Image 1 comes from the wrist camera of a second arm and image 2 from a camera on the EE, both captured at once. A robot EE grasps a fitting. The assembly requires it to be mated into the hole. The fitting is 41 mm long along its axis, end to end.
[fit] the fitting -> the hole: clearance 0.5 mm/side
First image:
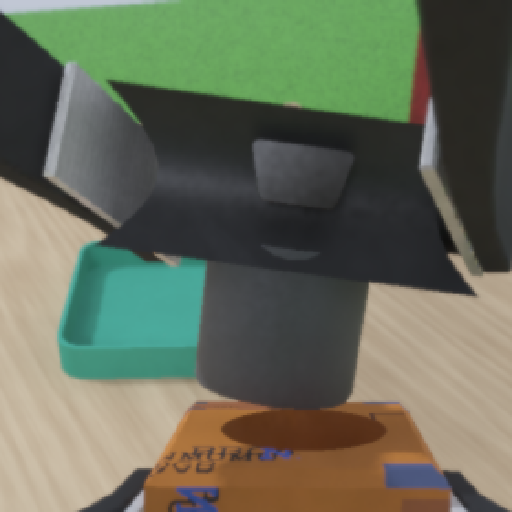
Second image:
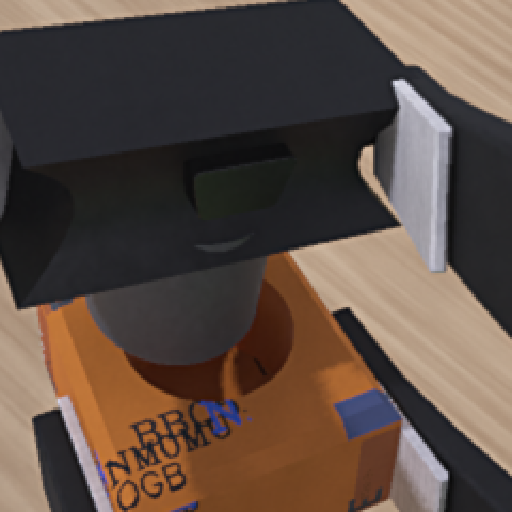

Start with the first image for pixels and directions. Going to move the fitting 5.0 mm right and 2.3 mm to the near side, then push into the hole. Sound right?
No. Swing the fitting's rear end 7 degrees left, pivoting on its tip. Then make that move, and slide it straight in.
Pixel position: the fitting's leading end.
(273, 388)
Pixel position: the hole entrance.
(303, 428)
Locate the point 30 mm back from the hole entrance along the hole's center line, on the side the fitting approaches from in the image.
(305, 235)
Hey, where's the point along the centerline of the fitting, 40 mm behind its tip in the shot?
(306, 126)
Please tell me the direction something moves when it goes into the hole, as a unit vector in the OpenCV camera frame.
[0.00, 0.96, 0.26]
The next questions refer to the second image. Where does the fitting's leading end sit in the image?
(170, 298)
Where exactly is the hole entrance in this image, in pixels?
(206, 326)
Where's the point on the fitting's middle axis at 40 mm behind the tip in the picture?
(204, 75)
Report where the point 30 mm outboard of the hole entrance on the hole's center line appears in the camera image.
(207, 175)
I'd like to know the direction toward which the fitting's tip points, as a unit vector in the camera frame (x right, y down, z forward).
[-0.12, 0.85, 0.51]
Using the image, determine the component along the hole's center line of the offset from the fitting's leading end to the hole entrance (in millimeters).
6.0 mm
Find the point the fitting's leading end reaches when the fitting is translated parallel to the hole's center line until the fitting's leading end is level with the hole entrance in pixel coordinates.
(170, 325)
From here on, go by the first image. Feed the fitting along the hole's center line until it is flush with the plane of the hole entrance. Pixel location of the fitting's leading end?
(273, 424)
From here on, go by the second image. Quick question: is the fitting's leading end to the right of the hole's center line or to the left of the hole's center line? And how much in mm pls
left, 5.4 mm
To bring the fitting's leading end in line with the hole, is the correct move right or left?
right
